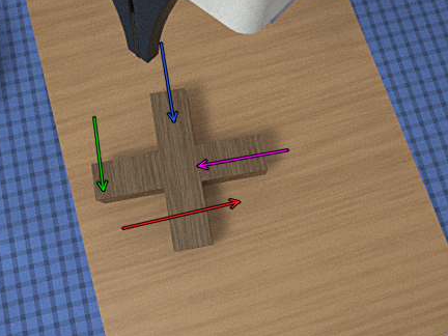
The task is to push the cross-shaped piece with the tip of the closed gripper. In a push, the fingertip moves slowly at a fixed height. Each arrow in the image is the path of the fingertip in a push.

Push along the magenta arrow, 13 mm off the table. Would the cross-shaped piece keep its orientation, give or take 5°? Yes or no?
Yes
